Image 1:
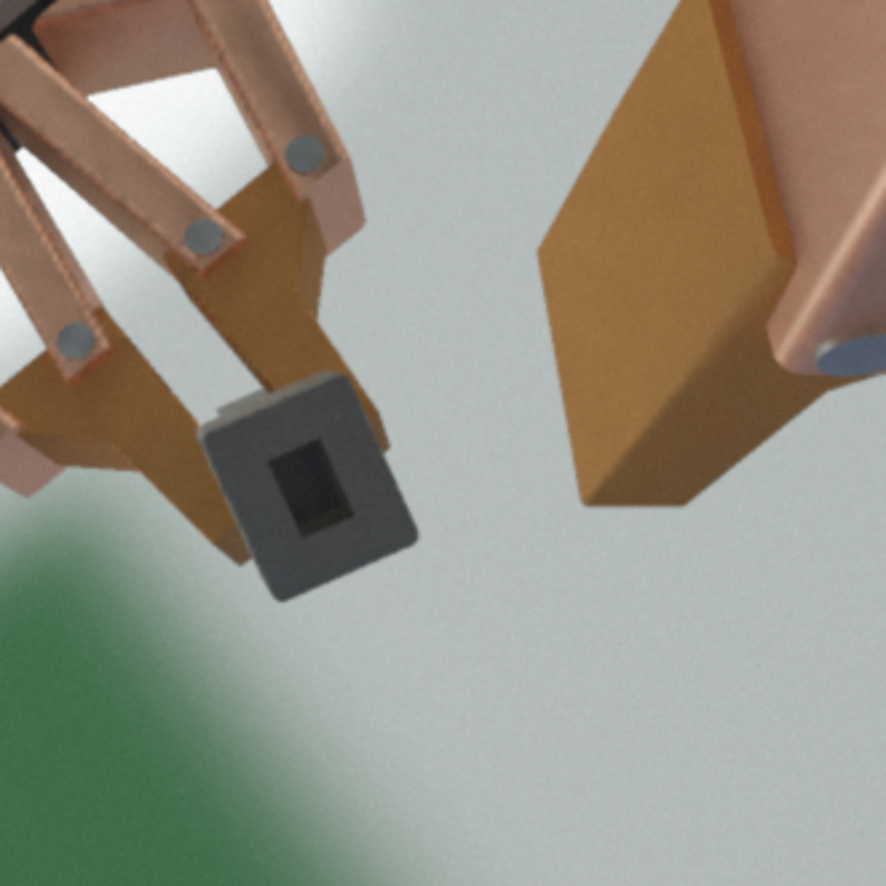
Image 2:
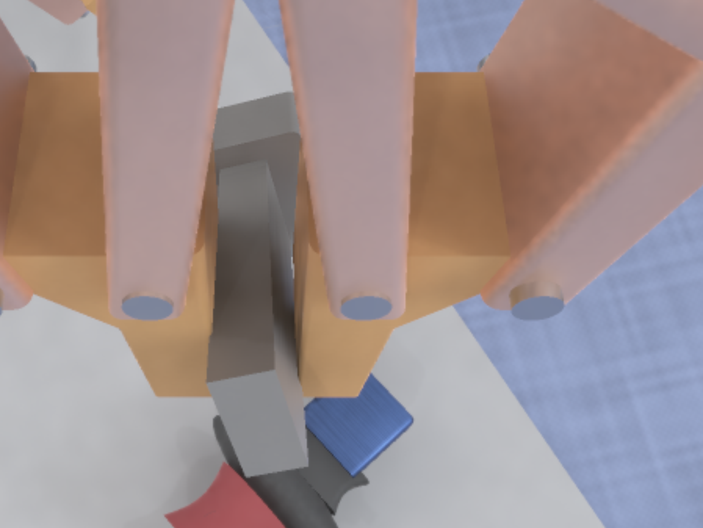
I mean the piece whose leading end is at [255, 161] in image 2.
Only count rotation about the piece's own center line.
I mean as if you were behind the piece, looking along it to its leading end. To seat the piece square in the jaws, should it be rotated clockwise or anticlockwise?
clockwise
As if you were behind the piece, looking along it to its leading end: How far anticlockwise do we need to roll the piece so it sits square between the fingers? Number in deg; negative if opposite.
-15
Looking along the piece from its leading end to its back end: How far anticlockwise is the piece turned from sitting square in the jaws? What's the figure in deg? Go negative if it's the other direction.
-15
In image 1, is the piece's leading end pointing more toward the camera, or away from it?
toward
